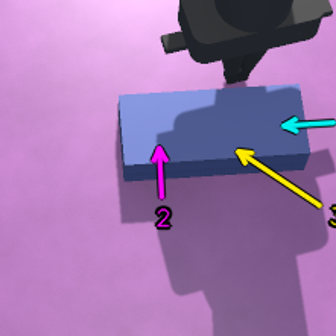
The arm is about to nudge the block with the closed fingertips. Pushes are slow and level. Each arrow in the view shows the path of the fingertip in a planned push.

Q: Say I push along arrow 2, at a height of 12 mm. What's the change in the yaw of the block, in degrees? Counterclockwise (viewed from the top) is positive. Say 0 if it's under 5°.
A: -18
